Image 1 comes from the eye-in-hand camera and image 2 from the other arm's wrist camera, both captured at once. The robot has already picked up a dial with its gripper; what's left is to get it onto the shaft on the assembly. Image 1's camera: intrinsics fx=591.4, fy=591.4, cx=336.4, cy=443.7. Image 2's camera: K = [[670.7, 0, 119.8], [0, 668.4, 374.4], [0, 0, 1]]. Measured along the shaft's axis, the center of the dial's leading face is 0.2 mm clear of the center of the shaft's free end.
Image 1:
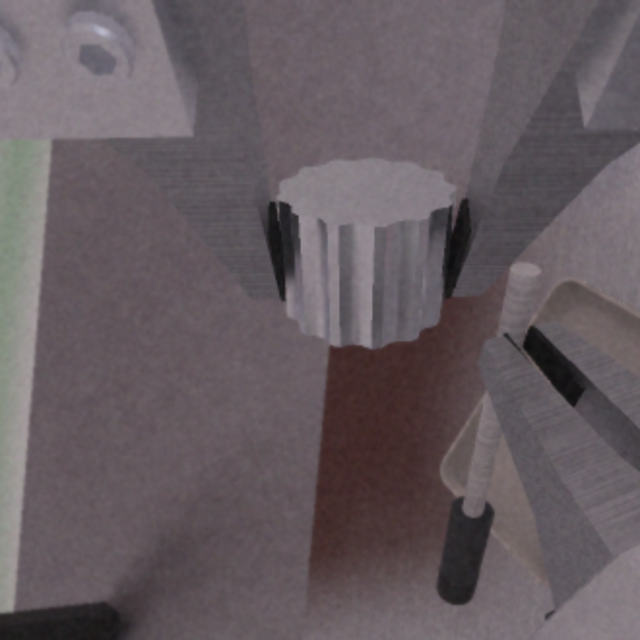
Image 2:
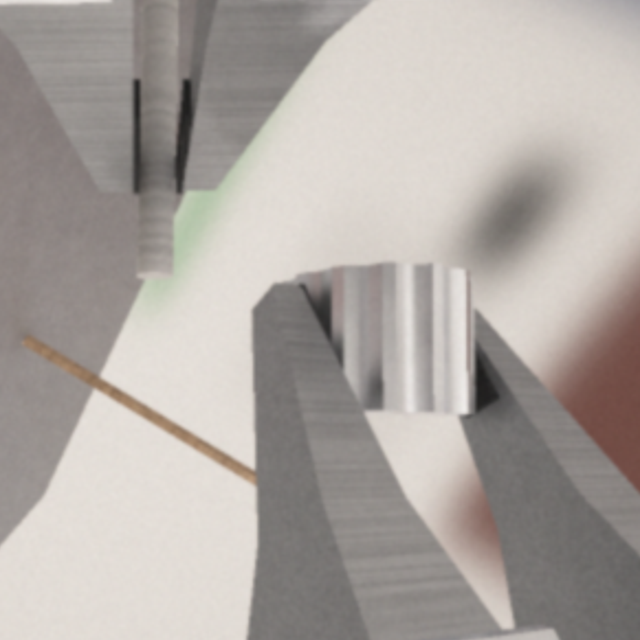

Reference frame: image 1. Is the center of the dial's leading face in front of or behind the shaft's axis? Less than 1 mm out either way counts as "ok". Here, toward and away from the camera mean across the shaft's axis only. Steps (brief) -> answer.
Image 1: leading end at (364, 304), shaft at (525, 269)
Image 2: leading end at (372, 283), shaft at (154, 276)
Let g be the gap along the axis, d the offset away from image 1's camera, and s the offset to the right in image 1
s ≈ -27.7 mm
In image 1 it looks -9.1 mm out along the axis: 0.9 g + 0.44 d + 0.06 s = -9.1
In image 2 it looks 32.7 mm across the axis (right is positive): -0.59 d - 0.81 s = 32.7
Solving: g = 0.2 mm, d = -17.4 mm
Final answer: In front
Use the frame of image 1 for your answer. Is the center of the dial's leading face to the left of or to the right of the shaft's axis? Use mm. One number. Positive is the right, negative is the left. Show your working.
Leading end at (364, 304), shaft at (525, 269)
Gap along the axis ≈ 0.2 mm
Pushed straight on, it lands at (364, 304)
Its miss has a component of 155.6 px to the left
Scale that way ≈ 5.62 px/mm
Offset = 155.6 / 5.62 = 27.7 mm
Final answer: -27.7
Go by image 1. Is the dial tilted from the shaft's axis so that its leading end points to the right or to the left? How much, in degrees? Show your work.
Leading end at (364, 304)
10 mm back along its center line: (365, 249)
If it were straight, that would be at (365, 249)
The difference has a component of 0.0 px to the right
At about 6.14 px/mm, that's 0.0 / 6.14 = 0.0 mm
Its tail end leans asin(0.0 / 10) = 0° that way
Final answer: 0°
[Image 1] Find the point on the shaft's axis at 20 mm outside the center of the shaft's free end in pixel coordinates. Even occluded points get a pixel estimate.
(550, 156)
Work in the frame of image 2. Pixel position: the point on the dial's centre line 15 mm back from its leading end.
(372, 382)
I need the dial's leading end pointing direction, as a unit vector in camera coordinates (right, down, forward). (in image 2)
[0.02, -1.00, 0.07]
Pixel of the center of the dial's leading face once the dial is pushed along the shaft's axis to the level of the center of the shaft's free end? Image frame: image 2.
(372, 282)
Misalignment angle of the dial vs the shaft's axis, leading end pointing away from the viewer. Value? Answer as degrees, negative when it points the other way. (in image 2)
0
